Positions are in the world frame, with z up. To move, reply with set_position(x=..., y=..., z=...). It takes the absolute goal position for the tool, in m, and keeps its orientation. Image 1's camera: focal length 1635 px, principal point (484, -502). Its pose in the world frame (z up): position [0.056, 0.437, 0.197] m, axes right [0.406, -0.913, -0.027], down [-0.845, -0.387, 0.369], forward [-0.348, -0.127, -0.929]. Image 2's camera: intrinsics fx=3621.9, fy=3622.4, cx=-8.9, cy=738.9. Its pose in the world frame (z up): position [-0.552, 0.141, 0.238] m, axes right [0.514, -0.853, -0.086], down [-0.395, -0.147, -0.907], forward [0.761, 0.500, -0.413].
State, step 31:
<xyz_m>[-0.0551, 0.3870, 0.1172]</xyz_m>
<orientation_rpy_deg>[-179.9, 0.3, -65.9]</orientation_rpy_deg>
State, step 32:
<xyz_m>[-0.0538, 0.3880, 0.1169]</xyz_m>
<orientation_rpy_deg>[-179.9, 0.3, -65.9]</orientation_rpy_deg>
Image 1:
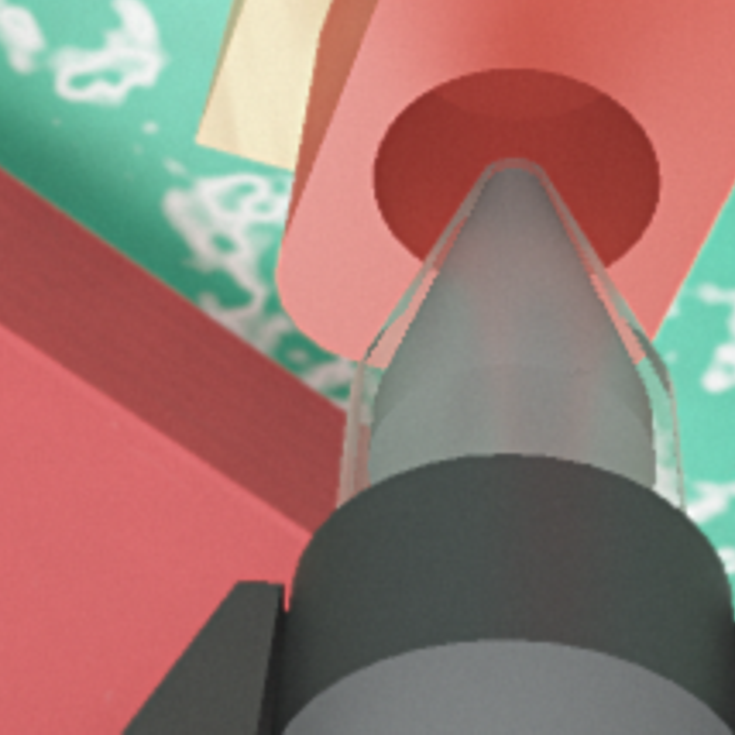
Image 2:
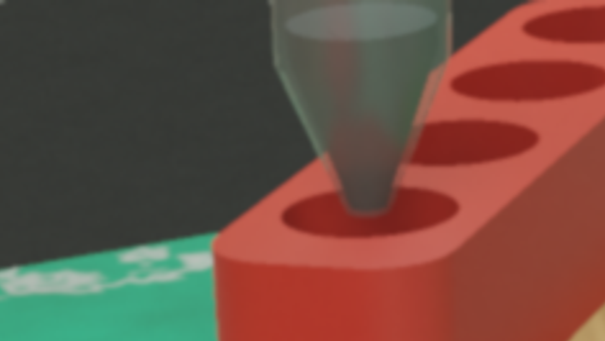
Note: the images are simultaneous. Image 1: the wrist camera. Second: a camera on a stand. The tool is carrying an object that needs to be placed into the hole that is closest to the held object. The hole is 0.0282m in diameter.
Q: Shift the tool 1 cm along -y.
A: set_position(x=-0.0538, y=0.3780, z=0.1169)
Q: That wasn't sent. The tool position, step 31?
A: [-0.0551, 0.3870, 0.1172]
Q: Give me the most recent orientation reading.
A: [-179.9, 0.3, -65.9]
